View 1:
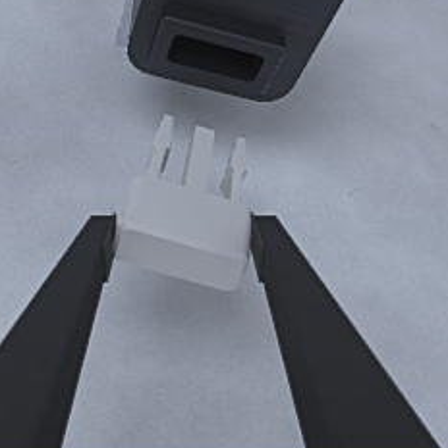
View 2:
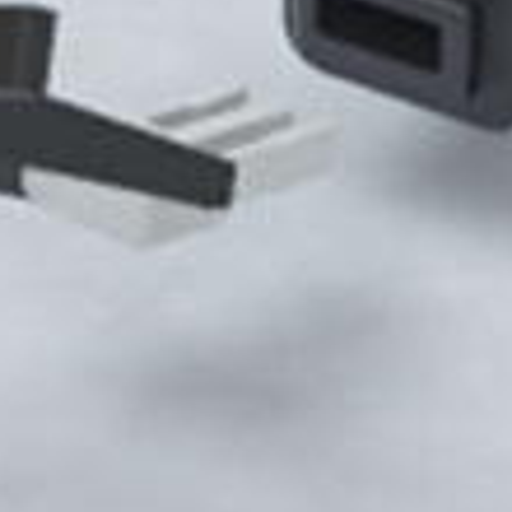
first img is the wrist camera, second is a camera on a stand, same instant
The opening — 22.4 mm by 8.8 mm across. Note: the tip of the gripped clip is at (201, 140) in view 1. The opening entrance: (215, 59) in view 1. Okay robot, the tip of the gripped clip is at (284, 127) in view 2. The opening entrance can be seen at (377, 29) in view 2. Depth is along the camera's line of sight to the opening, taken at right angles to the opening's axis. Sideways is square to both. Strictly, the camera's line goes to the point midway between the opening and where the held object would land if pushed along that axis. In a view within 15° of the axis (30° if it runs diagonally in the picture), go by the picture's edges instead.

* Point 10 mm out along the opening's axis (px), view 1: (214, 89)
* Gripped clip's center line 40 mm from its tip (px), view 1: (179, 260)
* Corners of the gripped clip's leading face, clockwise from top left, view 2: (238, 81), (337, 123), (331, 173), (233, 131)
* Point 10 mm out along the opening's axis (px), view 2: (337, 60)
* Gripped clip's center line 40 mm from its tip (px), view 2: (84, 191)
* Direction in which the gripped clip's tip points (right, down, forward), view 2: [0.77, -0.29, 0.57]
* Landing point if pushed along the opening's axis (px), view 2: (371, 60)
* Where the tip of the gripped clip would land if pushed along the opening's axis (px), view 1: (203, 74)
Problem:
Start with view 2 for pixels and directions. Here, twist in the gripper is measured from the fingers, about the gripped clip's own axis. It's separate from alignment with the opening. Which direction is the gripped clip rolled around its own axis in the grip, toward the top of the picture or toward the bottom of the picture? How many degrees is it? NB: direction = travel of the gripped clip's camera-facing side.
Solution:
Down, 16°
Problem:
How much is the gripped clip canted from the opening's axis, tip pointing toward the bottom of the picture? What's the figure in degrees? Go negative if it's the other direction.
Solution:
14
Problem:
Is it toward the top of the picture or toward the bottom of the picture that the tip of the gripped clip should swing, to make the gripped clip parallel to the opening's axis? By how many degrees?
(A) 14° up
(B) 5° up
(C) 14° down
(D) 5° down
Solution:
A
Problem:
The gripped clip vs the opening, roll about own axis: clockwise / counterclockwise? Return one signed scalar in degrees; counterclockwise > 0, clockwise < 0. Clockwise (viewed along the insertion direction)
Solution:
2
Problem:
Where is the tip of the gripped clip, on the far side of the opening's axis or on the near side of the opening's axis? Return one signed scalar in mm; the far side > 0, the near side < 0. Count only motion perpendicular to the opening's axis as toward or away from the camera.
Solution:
5
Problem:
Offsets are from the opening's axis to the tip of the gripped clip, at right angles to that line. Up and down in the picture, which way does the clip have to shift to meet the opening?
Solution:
Up
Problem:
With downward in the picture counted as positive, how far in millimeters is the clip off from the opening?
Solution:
+3 mm
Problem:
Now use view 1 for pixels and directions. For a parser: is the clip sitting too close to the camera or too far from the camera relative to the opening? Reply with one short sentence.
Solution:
It is too far from the camera.
